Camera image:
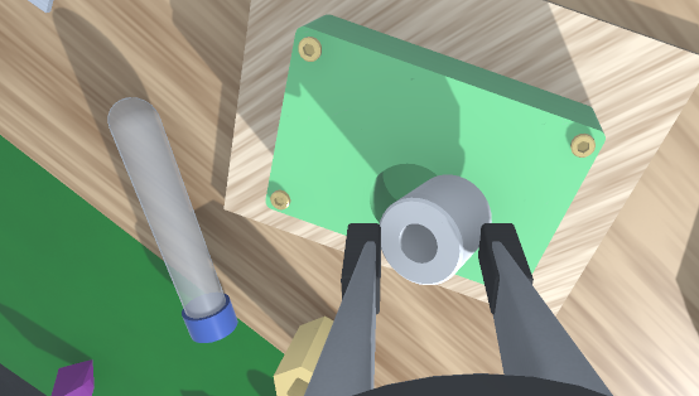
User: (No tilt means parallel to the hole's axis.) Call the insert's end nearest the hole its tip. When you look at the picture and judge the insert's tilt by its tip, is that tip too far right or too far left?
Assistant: The tip is too far right.
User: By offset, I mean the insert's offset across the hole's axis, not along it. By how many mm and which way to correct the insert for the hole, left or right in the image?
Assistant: 14.5 mm left
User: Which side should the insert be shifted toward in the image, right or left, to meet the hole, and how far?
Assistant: Left, 14.5 mm
